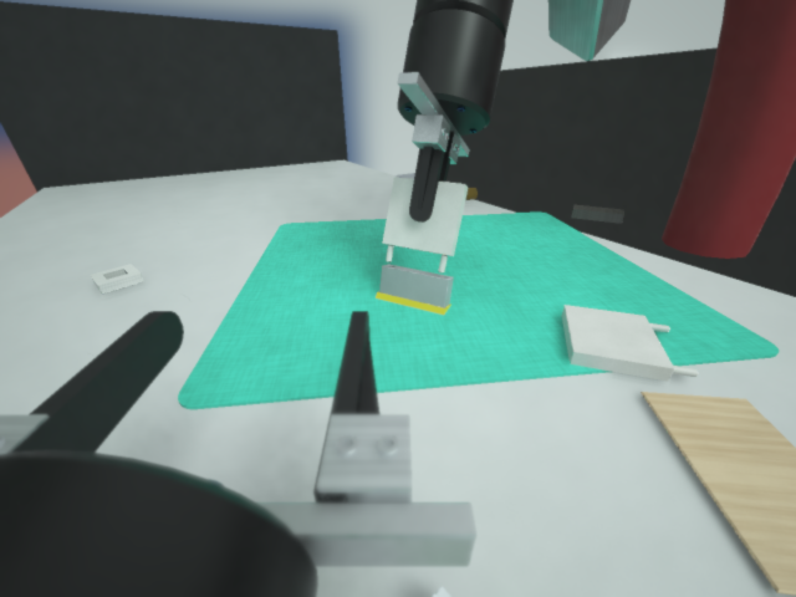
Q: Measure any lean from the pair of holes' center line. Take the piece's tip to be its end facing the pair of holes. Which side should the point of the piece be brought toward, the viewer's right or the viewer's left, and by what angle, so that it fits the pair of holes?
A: The viewer's right, 3.9°
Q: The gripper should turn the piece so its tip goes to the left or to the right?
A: So the tip goes to the right.
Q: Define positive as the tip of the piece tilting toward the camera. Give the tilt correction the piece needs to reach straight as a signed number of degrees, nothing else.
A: -8.2
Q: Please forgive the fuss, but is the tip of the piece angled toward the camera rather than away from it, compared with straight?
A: Yes
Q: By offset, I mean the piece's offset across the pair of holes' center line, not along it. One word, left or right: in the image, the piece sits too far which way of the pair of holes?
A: left
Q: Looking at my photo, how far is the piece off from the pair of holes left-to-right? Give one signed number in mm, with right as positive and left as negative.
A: -3 mm
